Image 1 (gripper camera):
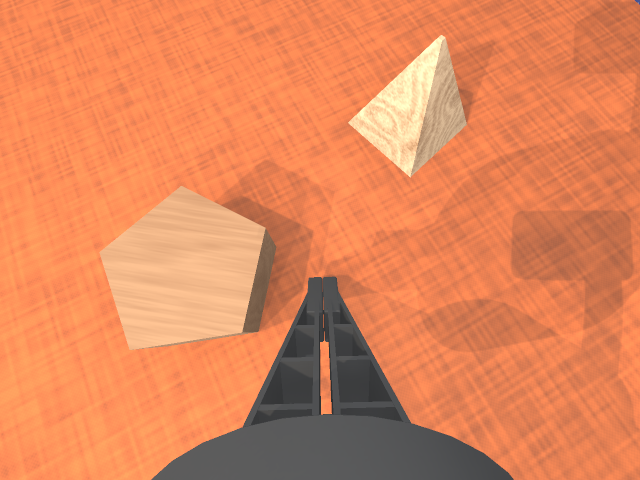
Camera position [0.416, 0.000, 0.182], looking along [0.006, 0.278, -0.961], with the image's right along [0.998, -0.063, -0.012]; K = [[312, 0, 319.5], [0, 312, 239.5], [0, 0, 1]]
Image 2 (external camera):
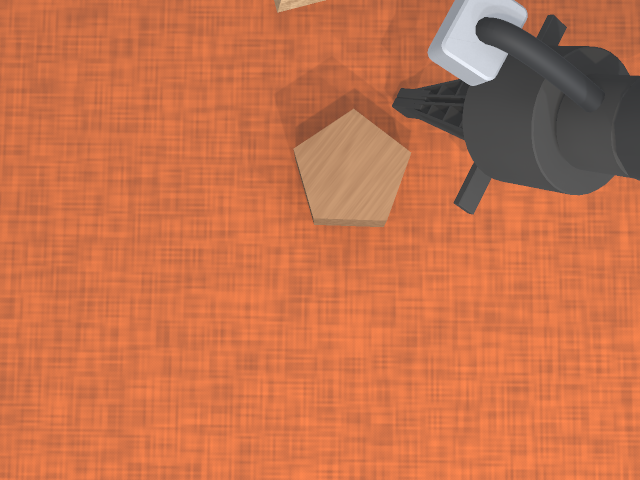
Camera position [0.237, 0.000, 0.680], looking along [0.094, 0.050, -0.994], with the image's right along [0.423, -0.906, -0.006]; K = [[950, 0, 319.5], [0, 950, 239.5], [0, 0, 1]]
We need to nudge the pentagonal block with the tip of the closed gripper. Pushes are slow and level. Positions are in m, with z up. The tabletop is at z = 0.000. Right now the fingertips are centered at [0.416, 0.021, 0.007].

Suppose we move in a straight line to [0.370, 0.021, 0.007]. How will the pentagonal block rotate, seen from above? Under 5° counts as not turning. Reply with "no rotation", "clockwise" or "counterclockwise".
clockwise

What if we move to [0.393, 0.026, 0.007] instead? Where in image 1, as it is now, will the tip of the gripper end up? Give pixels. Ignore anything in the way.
[281, 284]

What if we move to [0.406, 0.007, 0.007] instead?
[304, 317]

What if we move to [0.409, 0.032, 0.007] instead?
[308, 272]

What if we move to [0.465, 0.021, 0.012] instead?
[411, 283]
